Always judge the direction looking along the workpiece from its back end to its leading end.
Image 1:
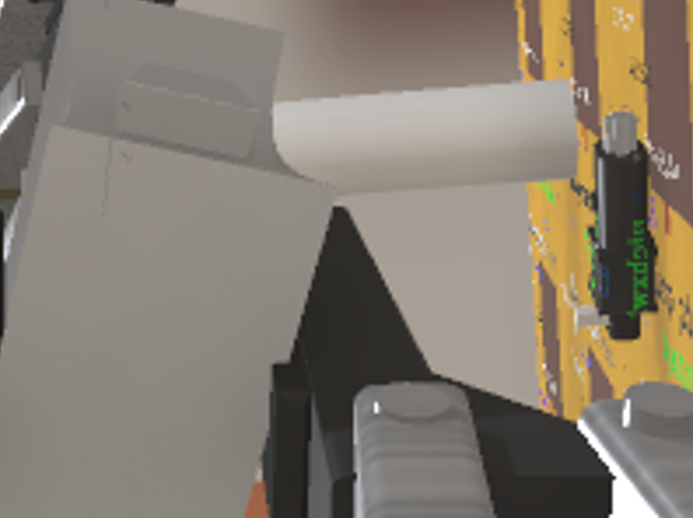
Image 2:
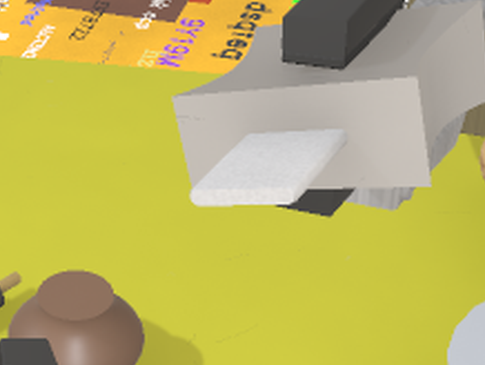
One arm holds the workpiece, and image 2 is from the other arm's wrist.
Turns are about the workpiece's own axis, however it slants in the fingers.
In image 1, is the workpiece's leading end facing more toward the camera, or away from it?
away

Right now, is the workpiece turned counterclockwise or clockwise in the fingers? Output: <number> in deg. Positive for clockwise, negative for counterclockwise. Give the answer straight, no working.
13

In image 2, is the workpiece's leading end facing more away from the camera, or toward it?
toward
